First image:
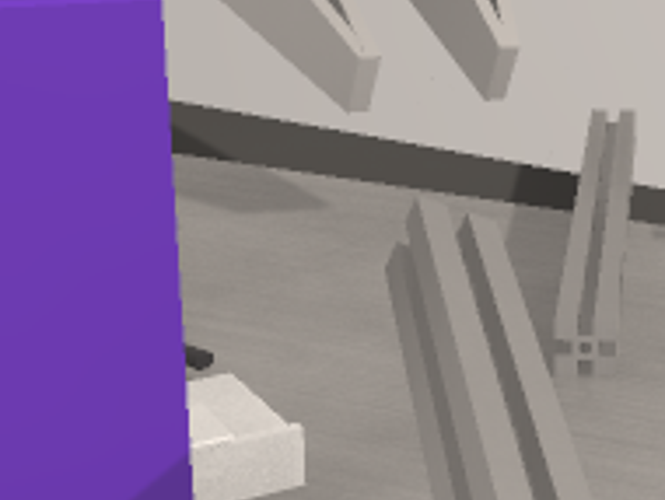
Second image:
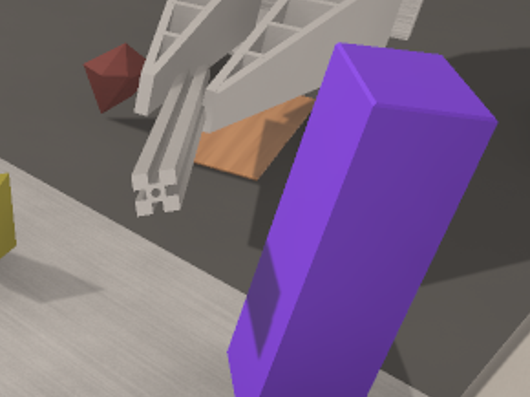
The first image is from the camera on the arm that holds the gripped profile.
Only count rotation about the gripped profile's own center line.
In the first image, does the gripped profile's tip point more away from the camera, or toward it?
away

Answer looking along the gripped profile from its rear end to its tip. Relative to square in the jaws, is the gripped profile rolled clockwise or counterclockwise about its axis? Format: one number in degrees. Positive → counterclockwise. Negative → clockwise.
-23

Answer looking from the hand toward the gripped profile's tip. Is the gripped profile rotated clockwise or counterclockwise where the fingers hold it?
clockwise
